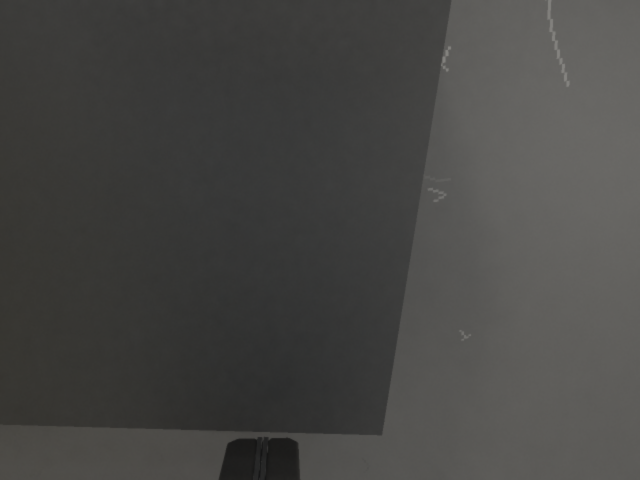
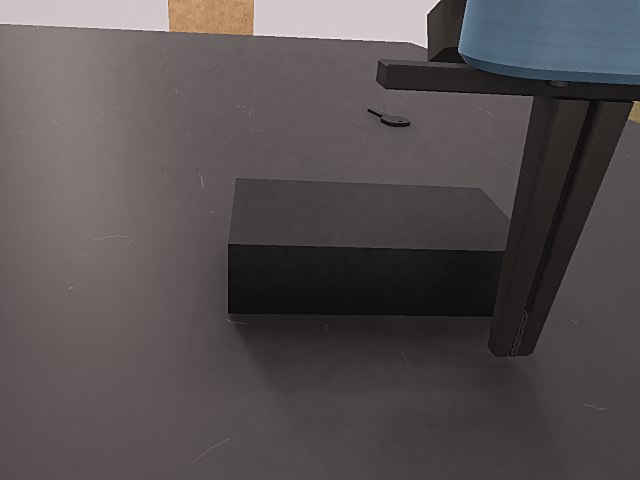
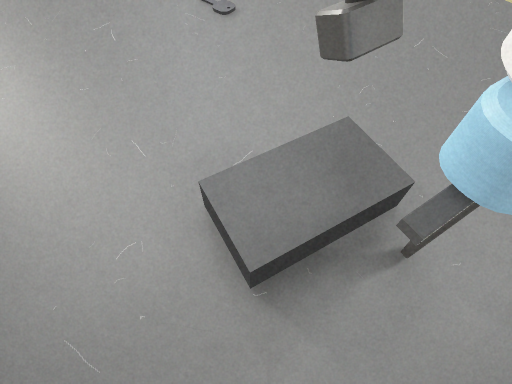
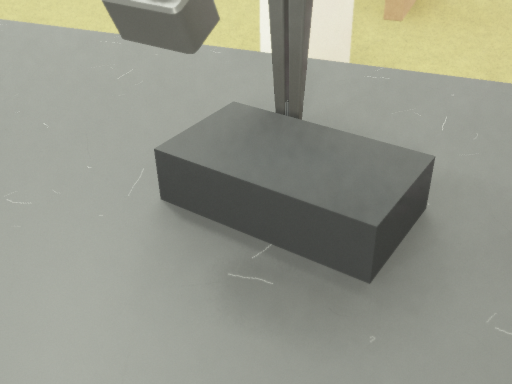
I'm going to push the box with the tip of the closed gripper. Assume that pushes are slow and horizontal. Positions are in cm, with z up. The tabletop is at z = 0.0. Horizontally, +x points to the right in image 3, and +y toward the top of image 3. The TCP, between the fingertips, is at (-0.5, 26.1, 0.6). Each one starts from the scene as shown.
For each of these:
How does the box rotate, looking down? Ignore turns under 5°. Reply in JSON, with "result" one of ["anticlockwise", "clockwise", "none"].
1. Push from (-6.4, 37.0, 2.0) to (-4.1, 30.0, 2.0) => {"result": "clockwise"}
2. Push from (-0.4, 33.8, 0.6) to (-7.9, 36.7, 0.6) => {"result": "anticlockwise"}
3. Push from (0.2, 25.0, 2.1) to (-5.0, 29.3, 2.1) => {"result": "anticlockwise"}
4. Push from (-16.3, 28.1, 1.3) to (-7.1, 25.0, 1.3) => {"result": "anticlockwise"}
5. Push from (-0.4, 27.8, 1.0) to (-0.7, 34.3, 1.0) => {"result": "anticlockwise"}
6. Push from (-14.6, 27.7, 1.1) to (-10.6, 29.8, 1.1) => {"result": "clockwise"}
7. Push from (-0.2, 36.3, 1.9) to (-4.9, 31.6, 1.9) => {"result": "none"}
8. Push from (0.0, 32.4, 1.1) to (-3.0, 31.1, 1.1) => {"result": "none"}
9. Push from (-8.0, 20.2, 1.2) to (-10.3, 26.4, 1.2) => {"result": "clockwise"}
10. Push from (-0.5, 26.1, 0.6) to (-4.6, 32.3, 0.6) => {"result": "anticlockwise"}
